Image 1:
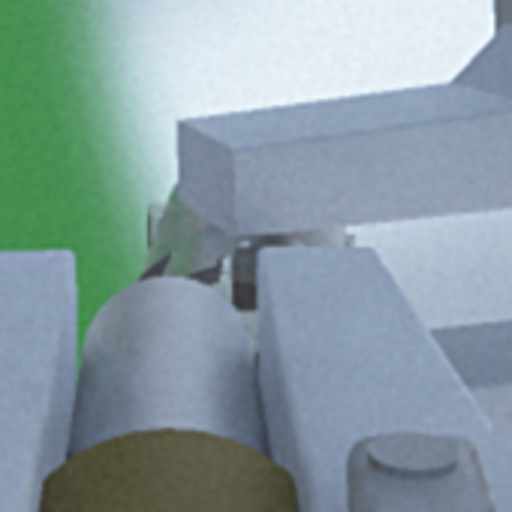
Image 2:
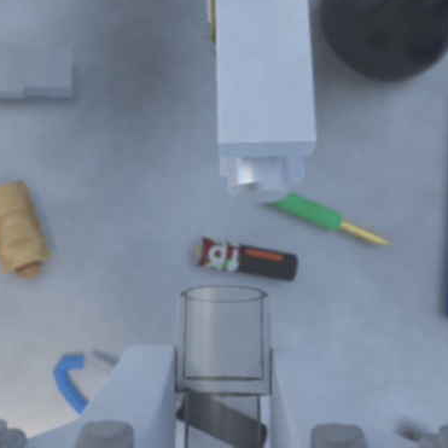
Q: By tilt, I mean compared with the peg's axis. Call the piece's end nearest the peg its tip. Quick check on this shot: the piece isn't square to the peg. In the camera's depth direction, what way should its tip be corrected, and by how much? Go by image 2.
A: Toward the camera, 5°

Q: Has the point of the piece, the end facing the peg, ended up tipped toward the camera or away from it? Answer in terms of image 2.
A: Away from it

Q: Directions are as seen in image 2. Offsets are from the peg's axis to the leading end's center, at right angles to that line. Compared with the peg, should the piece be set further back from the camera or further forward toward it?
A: Further back

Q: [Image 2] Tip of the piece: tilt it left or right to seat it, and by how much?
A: Left by 2°

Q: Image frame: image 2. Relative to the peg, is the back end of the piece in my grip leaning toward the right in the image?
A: No

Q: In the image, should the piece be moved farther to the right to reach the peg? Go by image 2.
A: Yes

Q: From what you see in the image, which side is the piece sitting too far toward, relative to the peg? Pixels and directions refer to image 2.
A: The left
